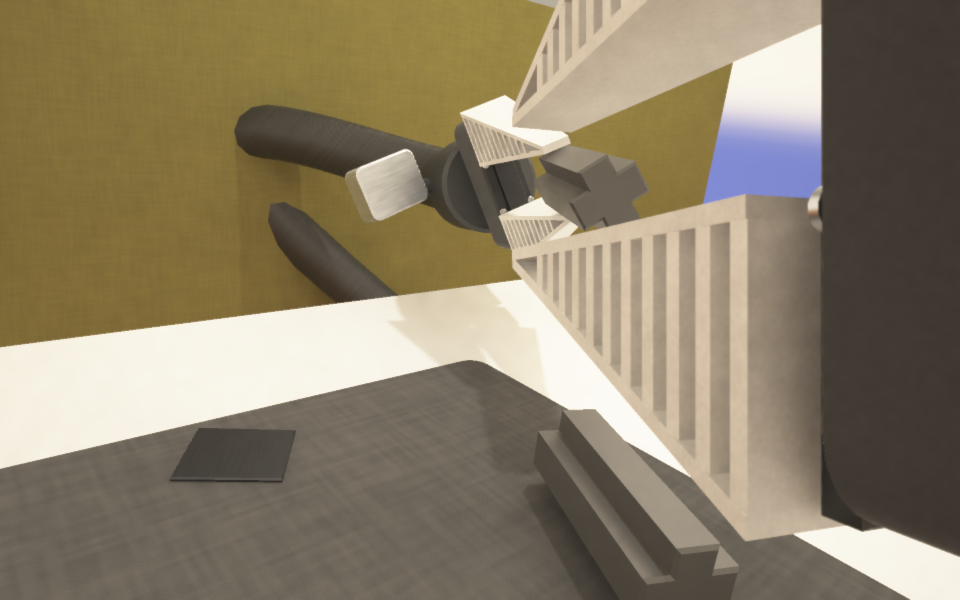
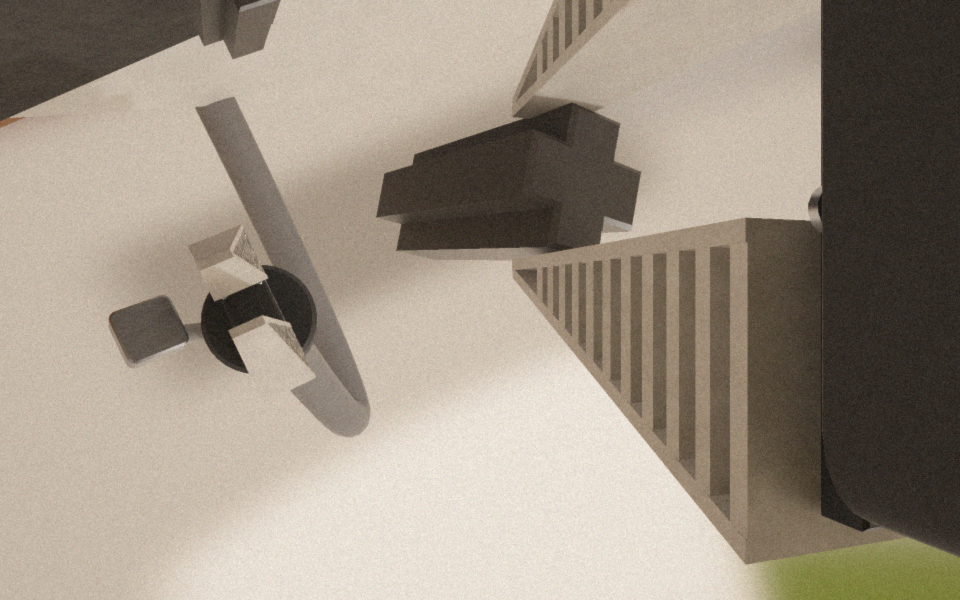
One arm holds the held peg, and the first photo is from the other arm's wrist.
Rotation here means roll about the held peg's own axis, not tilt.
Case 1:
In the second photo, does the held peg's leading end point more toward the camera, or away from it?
Away
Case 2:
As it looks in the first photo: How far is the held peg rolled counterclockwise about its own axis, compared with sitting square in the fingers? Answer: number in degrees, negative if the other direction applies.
10
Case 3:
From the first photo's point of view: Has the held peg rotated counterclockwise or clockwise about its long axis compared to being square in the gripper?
Counterclockwise
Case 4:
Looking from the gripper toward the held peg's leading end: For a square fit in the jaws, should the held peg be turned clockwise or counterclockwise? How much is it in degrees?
10° counterclockwise
